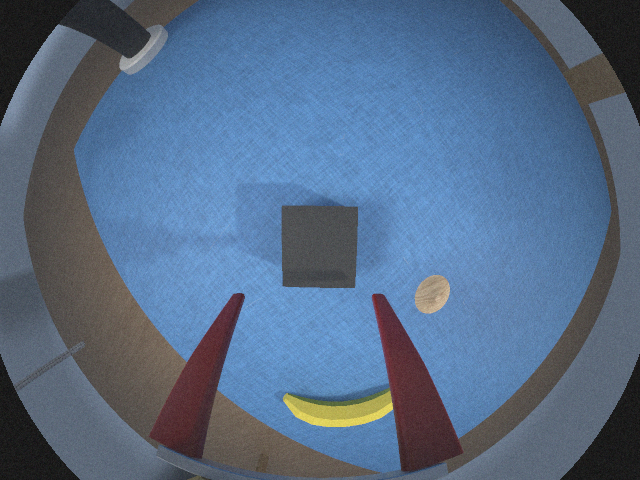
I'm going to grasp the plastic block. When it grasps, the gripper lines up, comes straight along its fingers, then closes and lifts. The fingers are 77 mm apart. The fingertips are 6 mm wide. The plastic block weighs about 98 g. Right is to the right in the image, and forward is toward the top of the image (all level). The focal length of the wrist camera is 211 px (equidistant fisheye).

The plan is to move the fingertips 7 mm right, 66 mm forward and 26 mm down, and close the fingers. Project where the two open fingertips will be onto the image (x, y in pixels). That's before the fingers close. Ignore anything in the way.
(263, 191) and (375, 189)

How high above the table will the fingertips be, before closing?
33 mm

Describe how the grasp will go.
The fingers miss it, and close on air.

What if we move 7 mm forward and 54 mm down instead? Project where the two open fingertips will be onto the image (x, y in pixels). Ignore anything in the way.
(266, 265) and (358, 264)

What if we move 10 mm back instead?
(246, 310) and (370, 311)

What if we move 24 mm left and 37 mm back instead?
(220, 340) and (330, 348)

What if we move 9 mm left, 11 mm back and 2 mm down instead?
(235, 309) and (356, 311)
